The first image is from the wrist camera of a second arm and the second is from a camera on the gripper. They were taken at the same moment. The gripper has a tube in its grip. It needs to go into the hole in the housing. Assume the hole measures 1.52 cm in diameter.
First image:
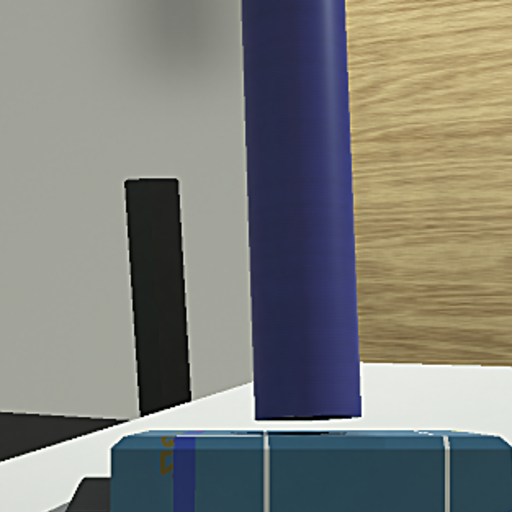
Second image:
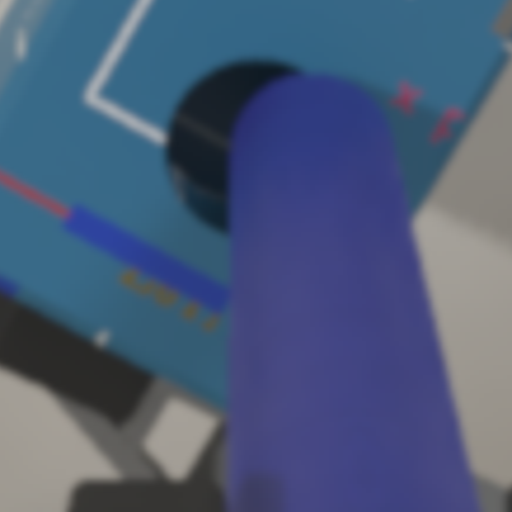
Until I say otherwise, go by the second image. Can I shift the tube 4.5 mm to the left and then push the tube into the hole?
No. Swing the tube's rear end 4° to the right, pivoting on its tip. Then make that move, and slide it straight in.

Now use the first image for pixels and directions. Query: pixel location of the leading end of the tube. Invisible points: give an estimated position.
[308, 418]

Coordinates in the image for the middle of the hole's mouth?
[289, 433]

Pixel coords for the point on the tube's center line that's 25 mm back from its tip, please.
[301, 221]

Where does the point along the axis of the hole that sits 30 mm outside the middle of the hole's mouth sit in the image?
[289, 200]

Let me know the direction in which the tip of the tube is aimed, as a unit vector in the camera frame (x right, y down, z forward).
[0.03, 1.00, -0.08]

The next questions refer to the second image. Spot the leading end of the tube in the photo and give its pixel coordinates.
[312, 153]

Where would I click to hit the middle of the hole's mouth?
[256, 149]

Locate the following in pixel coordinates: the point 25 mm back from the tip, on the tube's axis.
[320, 224]

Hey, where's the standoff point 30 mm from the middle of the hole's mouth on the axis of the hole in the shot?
[288, 236]

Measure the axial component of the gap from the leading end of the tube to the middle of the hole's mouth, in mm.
2.0

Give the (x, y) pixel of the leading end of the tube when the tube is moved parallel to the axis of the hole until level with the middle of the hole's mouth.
[310, 148]

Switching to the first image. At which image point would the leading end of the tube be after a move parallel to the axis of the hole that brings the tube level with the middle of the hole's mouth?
[308, 434]
